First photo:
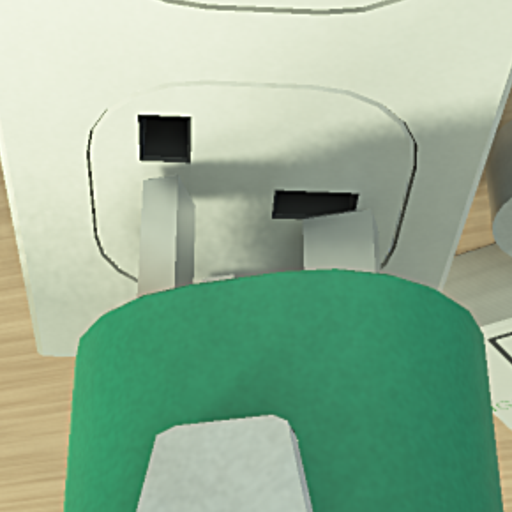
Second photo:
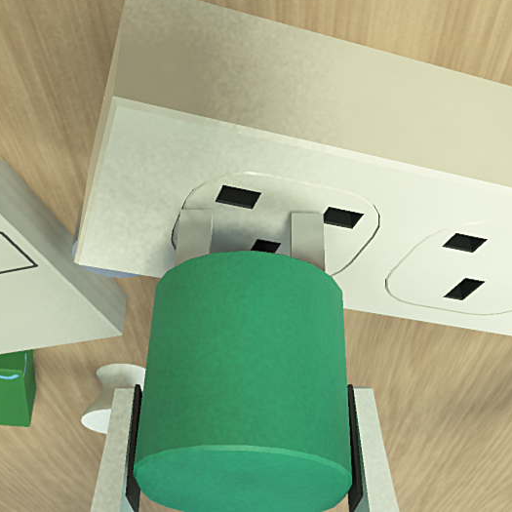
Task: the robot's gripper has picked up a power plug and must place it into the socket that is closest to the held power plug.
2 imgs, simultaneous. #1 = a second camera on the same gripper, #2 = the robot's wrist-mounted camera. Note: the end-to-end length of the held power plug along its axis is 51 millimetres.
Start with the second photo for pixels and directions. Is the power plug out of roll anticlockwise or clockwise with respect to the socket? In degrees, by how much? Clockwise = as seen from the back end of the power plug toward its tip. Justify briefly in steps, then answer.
Across its tip, its midline runs from [184, 240] to [317, 244]
Matched to the socket, that would run from [186, 228] to [312, 255]
So it's rolled about 18° anticlockwise
Final answer: 18° anticlockwise
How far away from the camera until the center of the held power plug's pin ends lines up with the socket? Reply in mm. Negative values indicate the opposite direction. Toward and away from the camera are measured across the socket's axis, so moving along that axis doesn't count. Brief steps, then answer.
The second photo: tip at [250, 242], socket at [273, 234]
The first photo: tip at [277, 229], socket at [249, 203]
Let g be the gap along the axis, d the offset away from the second photo's camera, and s the offset to the right in the second photo
s ≈ -4.9 mm
In the second photo it looks 1.6 mm out along the axis: 0.82 g + 0.58 d + 0.01 s = 1.6
In the first photo it looks 3.3 mm across the axis (right is positive): 0.95 d - 0.31 s = 3.3
Solving: g = 0.7 mm, d = 1.9 mm
Final answer: -1.9
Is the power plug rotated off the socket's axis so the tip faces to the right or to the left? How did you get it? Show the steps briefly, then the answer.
Tip at [250, 242]
50 mm back along its center line: [242, 481]
If it were straight, that would be at [253, 481]
The difference has a component of 11.6 px to the left
At about 5.79 px/mm, that's 11.6 / 5.79 = 2.0 mm
Its back end leans asin(2.0 / 50) = 2° that way, so its tip points to the right
Final answer: right
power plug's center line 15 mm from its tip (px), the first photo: [279, 343]
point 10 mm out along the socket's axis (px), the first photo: [248, 277]
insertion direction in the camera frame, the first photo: [0.00, -0.84, 0.55]
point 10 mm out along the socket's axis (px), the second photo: [275, 274]
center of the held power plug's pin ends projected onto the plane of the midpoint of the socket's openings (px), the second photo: [250, 239]
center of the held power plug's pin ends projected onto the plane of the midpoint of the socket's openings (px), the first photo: [277, 224]
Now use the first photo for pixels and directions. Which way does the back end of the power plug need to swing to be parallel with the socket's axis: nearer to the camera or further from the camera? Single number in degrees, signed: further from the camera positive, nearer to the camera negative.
-2
